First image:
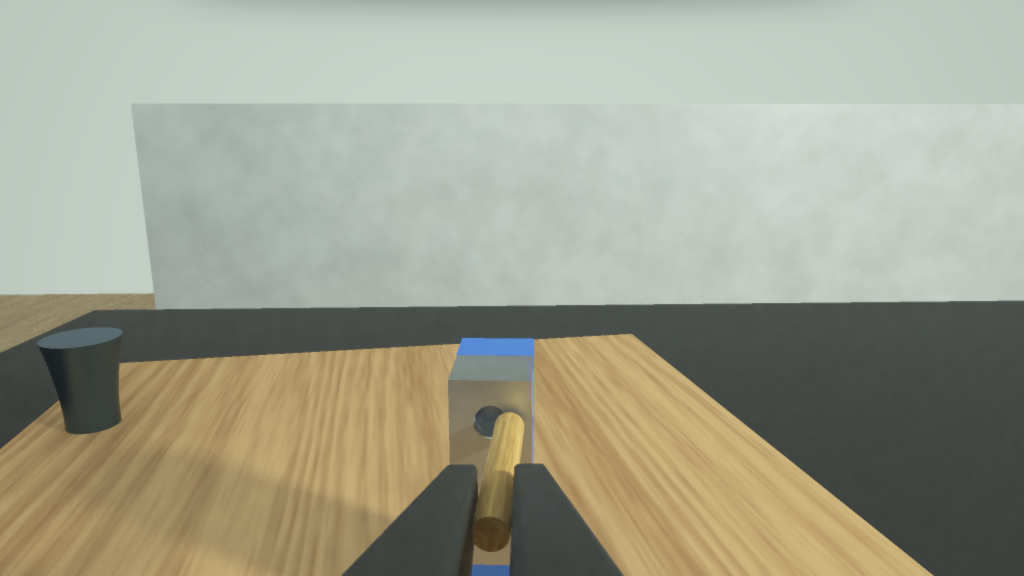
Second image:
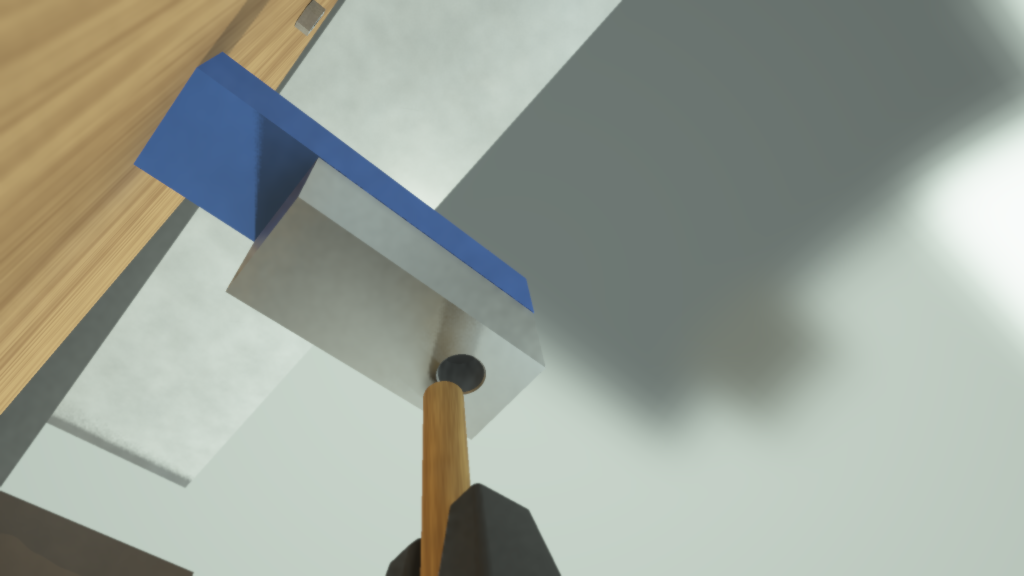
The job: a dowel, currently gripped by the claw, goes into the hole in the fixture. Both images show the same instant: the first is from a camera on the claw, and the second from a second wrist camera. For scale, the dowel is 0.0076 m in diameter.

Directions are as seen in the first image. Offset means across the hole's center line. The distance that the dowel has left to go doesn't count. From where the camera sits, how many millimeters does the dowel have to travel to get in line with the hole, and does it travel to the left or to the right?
5 mm, to the left
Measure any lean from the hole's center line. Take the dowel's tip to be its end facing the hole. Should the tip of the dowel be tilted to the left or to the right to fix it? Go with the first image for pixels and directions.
The tip should be tilted to the left.
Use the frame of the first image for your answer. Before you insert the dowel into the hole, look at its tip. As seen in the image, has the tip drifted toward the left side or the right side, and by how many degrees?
The right side, 2 degrees
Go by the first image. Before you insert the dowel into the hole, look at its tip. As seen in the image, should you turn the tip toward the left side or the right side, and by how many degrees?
The left side, 2 degrees
